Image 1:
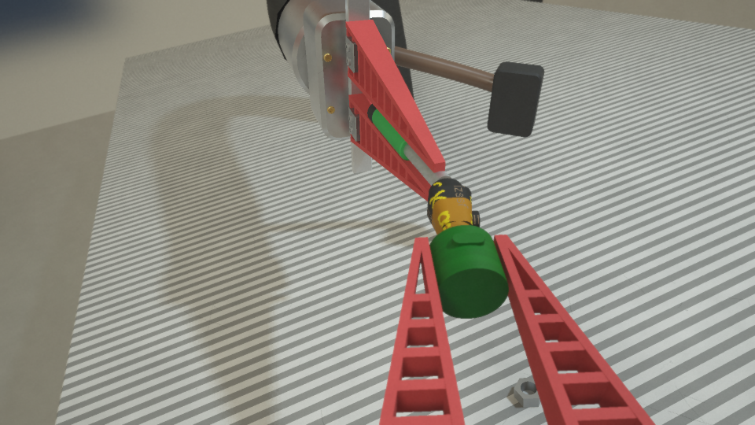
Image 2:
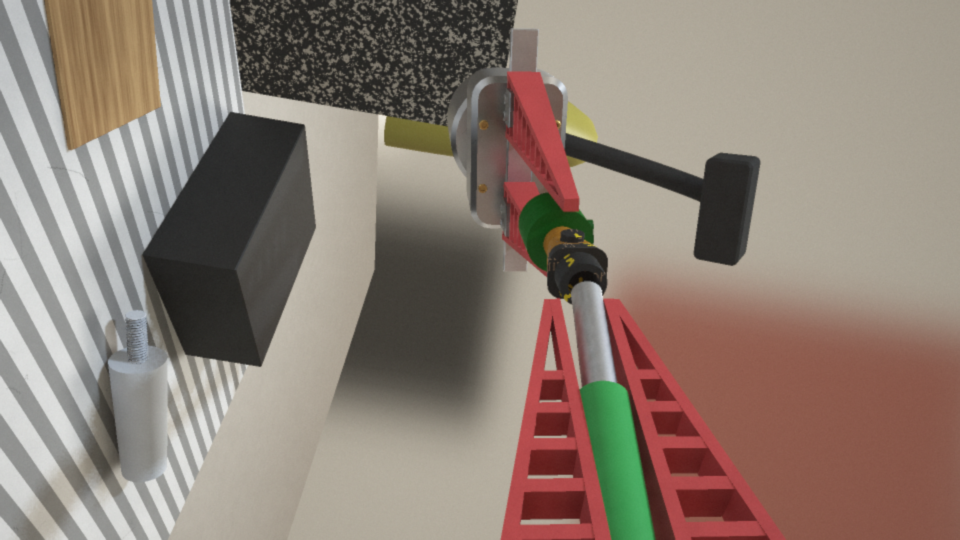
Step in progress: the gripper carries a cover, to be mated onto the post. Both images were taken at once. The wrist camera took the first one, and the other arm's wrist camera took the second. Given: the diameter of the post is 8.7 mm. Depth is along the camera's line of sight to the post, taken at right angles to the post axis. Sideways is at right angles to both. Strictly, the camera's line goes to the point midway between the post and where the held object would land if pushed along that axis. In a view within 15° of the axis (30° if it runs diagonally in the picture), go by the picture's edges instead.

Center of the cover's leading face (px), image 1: [445, 192]
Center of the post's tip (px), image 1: [444, 185]
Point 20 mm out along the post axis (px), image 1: [464, 208]
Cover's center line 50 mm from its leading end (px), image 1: [467, 278]
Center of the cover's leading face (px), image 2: [583, 285]
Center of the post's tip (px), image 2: [586, 293]
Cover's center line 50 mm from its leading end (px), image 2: [553, 228]
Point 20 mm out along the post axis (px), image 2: [580, 251]
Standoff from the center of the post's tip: 0.59 cm
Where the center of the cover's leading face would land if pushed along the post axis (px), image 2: [585, 298]
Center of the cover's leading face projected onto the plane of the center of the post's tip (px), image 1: [440, 185]
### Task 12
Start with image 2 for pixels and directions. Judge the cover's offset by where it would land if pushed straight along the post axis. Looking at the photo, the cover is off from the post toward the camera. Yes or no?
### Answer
No
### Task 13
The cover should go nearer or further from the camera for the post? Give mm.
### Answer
Nearer, 1.9 mm.
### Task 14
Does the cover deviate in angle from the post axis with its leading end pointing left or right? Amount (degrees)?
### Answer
Right, 9 degrees
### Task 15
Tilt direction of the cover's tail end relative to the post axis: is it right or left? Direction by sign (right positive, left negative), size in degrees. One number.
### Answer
-9
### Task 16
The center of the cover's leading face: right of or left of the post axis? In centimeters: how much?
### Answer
Left, 0.04 cm
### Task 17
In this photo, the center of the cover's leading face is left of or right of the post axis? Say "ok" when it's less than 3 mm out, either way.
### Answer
ok
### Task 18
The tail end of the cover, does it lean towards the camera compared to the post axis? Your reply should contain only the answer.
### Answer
No
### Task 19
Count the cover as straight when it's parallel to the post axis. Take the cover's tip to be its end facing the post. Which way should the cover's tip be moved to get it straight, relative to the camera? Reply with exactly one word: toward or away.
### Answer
away
